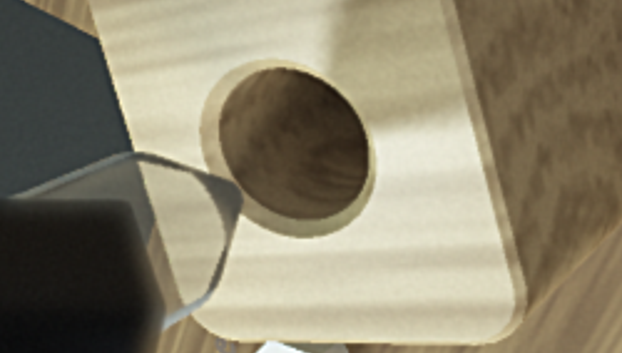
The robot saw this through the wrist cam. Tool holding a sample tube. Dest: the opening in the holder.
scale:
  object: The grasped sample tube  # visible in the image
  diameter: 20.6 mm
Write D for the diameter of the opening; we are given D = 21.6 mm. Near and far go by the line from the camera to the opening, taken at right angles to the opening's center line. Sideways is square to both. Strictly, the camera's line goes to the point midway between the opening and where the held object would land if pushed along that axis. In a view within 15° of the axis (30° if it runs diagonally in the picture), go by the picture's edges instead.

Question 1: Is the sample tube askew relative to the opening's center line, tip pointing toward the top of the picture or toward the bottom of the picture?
Down

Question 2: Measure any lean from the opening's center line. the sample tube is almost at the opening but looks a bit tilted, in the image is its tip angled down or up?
its tip is angled down.

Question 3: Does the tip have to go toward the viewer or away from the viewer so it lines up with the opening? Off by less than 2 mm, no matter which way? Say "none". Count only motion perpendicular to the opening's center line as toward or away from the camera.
none

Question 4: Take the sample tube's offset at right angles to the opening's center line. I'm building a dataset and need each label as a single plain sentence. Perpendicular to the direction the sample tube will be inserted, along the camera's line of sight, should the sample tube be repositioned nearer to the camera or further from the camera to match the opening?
It should be repositioned nearer to the camera.

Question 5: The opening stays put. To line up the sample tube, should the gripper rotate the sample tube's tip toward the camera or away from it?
Rotate the tip 8.3° toward the camera.

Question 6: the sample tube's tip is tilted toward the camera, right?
no
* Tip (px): [224, 198]
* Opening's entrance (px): [284, 150]
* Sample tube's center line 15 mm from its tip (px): [161, 229]
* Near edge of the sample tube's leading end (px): [239, 188]
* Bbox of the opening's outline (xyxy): [211, 72, 362, 225]
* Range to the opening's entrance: 19.9 cm
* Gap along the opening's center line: 14.2 mm
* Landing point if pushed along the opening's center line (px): [283, 157]
